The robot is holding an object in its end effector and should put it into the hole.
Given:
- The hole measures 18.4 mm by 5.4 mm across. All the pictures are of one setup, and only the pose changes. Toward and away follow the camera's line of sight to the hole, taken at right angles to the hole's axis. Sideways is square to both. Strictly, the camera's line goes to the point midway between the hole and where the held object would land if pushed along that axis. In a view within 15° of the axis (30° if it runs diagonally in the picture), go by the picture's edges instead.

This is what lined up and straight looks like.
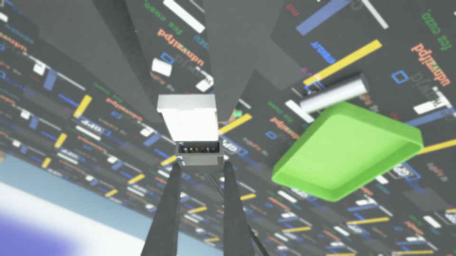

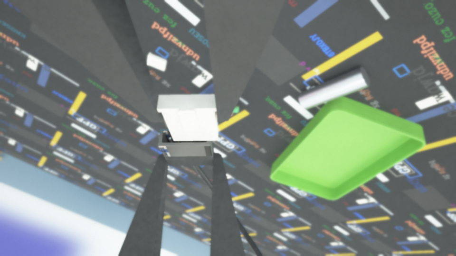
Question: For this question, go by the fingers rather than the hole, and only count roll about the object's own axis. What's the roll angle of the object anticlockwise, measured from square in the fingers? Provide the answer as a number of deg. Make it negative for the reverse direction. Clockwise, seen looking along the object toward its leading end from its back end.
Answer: 0
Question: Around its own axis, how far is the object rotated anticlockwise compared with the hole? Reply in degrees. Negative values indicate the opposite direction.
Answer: 0
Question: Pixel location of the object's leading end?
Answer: (196, 135)
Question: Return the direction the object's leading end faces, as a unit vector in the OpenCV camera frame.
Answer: [0.01, 0.47, 0.88]

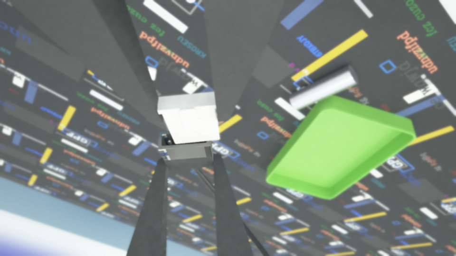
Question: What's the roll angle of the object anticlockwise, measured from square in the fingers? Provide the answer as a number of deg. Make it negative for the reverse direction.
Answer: 5
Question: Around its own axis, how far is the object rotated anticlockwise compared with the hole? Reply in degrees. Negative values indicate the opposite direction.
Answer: 1
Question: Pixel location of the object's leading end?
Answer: (197, 136)
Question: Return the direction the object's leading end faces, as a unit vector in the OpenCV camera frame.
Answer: [0.03, 0.49, 0.87]

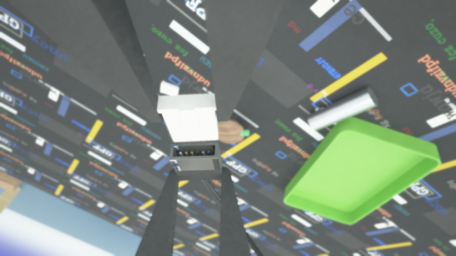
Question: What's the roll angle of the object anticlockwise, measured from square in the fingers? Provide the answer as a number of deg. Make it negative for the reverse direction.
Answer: 2
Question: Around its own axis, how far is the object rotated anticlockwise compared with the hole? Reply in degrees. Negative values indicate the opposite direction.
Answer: 2
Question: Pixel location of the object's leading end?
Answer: (195, 135)
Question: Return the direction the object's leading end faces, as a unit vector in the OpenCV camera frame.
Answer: [0.01, 0.47, 0.88]

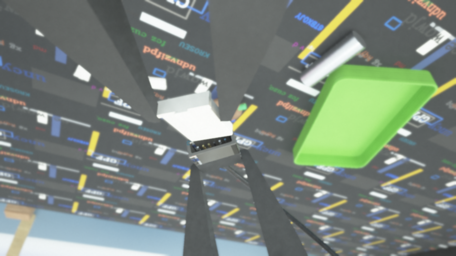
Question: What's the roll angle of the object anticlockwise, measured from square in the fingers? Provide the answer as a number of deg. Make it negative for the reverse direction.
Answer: 0
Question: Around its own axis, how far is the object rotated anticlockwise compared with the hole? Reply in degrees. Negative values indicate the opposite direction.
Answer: -13
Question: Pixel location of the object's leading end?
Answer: (211, 132)
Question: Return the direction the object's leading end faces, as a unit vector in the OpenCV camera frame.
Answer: [0.34, 0.41, 0.85]

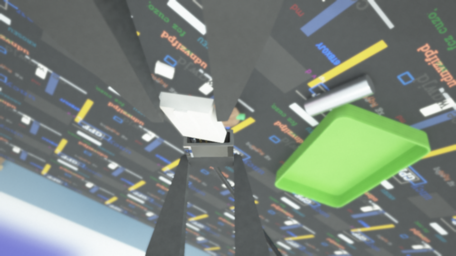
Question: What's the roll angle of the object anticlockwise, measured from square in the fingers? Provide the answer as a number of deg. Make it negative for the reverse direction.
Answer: -16
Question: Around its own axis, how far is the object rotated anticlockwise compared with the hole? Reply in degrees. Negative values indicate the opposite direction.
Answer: -16
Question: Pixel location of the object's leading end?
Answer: (204, 133)
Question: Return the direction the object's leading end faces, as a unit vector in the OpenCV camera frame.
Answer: [0.19, 0.43, 0.88]

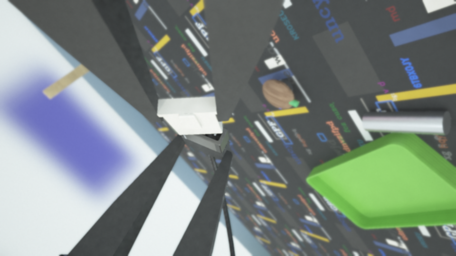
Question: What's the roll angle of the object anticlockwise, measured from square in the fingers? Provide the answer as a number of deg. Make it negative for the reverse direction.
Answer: 0
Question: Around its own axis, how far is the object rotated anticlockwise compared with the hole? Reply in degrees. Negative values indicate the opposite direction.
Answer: 25
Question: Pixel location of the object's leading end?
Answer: (200, 128)
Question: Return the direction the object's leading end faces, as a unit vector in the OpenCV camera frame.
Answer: [0.09, 0.30, 0.95]

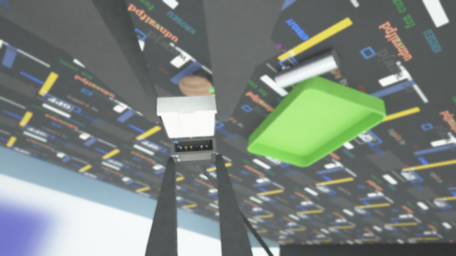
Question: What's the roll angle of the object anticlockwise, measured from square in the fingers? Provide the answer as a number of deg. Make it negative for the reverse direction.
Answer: 4
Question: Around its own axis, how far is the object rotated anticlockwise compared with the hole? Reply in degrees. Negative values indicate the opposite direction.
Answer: 0
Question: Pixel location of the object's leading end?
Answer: (191, 130)
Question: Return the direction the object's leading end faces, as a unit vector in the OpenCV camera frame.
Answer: [-0.07, 0.36, 0.93]
